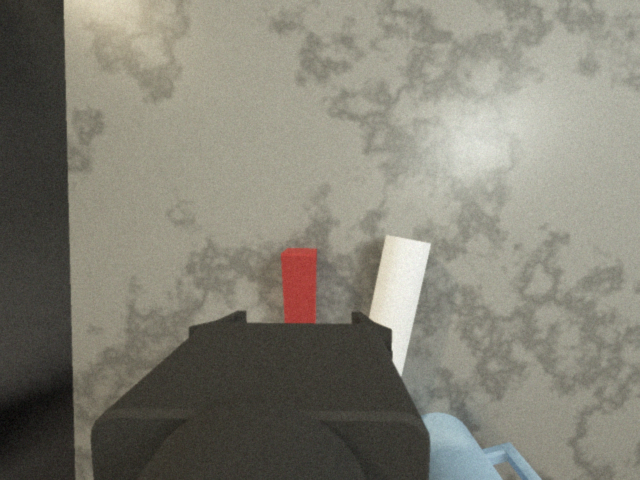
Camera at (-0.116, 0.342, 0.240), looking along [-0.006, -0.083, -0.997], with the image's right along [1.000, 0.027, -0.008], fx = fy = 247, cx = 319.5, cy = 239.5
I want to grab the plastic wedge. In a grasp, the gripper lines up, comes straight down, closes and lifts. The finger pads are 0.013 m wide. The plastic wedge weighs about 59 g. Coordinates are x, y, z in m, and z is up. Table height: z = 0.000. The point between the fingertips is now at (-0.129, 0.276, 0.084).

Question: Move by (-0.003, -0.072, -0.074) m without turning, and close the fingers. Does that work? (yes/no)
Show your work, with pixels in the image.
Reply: Open fingertips: (266, 360) and (336, 360)
Their height above the table: 0.009 m
Way in: clear.
Between the pads: nothing. They close 0.005 m short of it.
Answer: no
